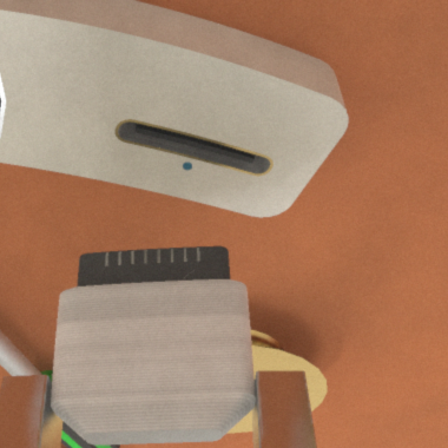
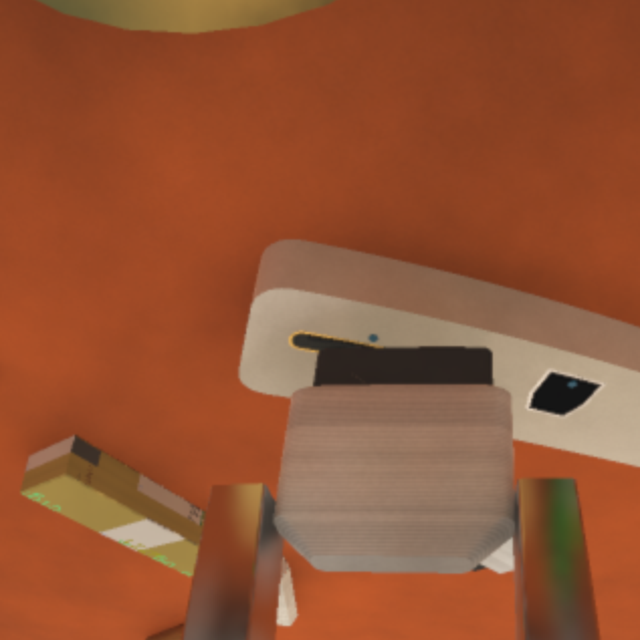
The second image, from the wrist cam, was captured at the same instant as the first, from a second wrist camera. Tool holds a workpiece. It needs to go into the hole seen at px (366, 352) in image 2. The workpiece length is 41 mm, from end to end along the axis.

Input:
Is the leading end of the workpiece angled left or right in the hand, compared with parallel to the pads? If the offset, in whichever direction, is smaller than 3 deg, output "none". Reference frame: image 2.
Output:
none
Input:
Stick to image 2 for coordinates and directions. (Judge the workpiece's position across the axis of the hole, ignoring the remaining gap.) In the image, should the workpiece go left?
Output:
Yes
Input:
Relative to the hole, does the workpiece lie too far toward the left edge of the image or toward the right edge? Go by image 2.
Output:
It lies too far toward the right edge.
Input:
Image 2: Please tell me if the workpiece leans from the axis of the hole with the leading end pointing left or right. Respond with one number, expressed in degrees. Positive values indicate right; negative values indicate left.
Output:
+2
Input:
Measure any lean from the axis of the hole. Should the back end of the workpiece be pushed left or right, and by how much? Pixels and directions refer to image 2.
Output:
Right, 2°
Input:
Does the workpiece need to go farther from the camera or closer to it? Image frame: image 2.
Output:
Farther from the camera, by 18.2 mm.
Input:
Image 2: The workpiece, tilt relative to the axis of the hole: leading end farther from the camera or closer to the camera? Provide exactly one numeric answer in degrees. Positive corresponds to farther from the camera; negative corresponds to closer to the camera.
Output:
+1
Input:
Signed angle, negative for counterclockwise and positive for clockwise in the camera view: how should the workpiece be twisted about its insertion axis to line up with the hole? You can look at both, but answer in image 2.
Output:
22°
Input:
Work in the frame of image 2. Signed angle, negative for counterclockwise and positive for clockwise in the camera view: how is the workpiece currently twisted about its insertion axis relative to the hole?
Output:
-22°
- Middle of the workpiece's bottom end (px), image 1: [153, 254]
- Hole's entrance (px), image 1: [196, 147]
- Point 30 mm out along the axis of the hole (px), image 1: [197, 261]
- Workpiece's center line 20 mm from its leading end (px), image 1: [152, 336]
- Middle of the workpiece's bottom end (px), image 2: [404, 353]
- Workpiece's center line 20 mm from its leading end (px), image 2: [398, 447]
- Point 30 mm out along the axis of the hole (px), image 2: [358, 477]
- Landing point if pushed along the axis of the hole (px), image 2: [406, 296]
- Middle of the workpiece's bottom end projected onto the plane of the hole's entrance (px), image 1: [155, 206]
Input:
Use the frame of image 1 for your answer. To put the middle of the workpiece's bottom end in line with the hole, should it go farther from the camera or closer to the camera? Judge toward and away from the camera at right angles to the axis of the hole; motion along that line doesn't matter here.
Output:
Closer
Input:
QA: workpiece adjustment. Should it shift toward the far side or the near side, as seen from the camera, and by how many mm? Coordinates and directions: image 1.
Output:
Near side, 17.7 mm
